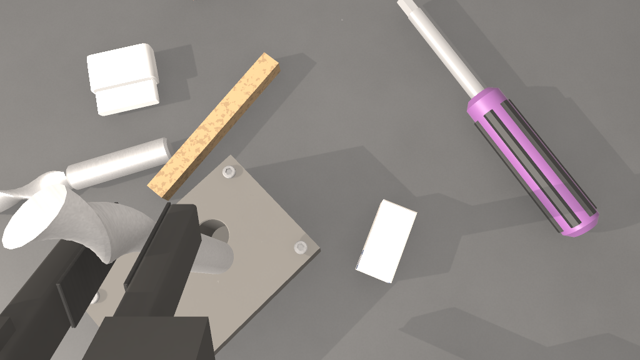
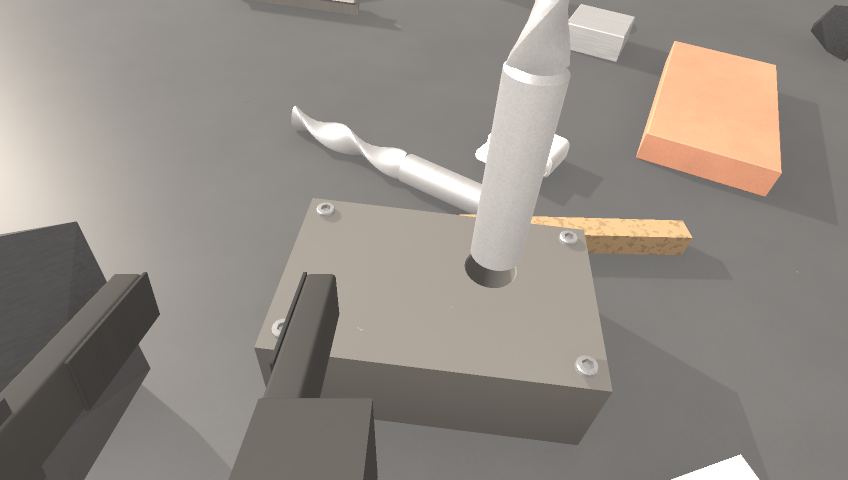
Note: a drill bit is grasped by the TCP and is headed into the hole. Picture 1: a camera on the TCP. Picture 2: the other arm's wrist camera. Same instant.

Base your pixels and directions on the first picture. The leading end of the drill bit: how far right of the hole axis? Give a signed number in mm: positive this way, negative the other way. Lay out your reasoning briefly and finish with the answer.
Leading end at x=218, y=257, hole at x=211, y=236
Gap along the axis ≈ 16.6 mm
Pushed straight in, it lands at x=227, y=259
Its miss has a component of 16.7 px right
Scale that way ≈ 2.45 px/mm
Offset = 16.7 / 2.45 = 6.8 mm
=> 6.8
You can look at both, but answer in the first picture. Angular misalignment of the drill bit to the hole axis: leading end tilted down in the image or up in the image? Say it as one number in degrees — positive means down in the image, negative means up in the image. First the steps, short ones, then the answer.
Leading end at x=218, y=257
50 mm back along its center line: x=170, y=246
If it were straight, that would be at x=175, y=250
The difference has a component of 3.9 px up in the image
At about 3.8 px/mm, that's 3.9 / 3.8 = 1.0 mm
Its rear end leans asin(1.0 / 50) = 1° that way, so its leading end points down in the image
=> 1
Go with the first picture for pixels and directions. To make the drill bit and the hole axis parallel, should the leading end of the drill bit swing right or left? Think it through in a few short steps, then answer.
Leading end at x=218, y=257
50 mm back along its center line: x=170, y=246
If it were straight, that would be at x=175, y=250
The difference has a component of 5.3 px left
At about 3.74 px/mm, that's 5.3 / 3.74 = 1.4 mm
Its rear end leans asin(1.4 / 50) = 2° that way, so its leading end points right
=> left
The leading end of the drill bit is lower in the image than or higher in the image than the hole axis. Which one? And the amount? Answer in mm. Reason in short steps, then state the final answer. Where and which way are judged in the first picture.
Leading end at x=218, y=257, hole at x=211, y=236
Gap along the axis ≈ 16.6 mm
Pushed straight in, it lands at x=227, y=259
Its miss has a component of 23.0 px down in the image
Scale that way ≈ 2.48 px/mm
Offset = 23.0 / 2.48 = 9.3 mm
=> lower, 9.3 mm
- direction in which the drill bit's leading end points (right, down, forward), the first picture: [0.04, 0.23, 0.97]
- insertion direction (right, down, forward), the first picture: [0.01, 0.21, 0.98]
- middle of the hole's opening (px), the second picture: x=490, y=267
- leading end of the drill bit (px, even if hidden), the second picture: x=495, y=256
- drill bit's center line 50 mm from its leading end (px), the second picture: x=540, y=53
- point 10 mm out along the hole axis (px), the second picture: x=496, y=242
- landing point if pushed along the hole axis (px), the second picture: x=484, y=299
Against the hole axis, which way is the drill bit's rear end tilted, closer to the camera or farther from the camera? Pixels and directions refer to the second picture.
farther
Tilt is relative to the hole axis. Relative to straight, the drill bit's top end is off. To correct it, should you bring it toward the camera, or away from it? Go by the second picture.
toward
